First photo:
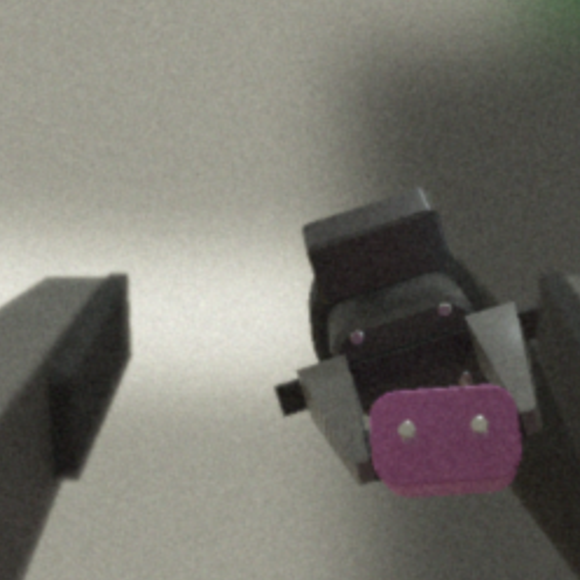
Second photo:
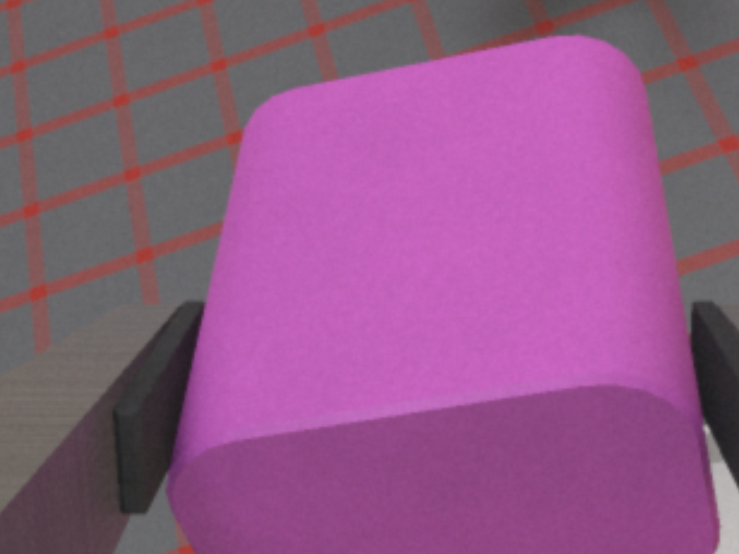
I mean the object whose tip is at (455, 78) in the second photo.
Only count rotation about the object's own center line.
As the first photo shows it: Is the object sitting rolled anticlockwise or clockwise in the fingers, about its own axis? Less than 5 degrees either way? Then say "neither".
clockwise
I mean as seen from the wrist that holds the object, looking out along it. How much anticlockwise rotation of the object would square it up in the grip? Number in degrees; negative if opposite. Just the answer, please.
-13
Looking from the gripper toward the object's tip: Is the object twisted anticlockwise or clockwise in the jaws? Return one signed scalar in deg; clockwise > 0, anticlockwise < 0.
-13
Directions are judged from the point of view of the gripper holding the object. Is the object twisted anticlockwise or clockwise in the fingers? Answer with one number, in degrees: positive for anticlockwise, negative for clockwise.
+13
